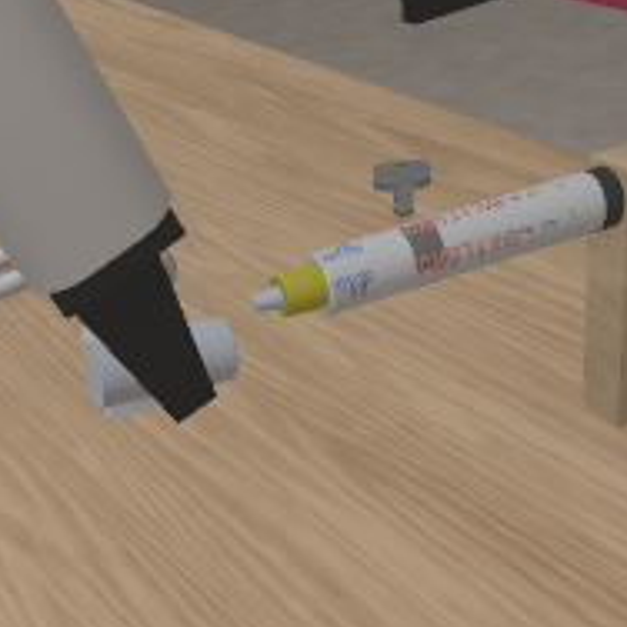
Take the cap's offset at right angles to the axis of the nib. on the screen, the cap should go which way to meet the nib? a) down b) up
b
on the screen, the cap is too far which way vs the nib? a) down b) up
a
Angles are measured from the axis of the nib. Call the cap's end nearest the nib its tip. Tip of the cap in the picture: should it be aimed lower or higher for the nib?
higher
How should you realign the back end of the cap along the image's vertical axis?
Tilt it down
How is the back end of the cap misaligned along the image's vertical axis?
Tilted up
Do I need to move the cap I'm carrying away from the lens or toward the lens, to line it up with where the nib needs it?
I need to move it toward the lens.
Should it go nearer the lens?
Yes
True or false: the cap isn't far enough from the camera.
False
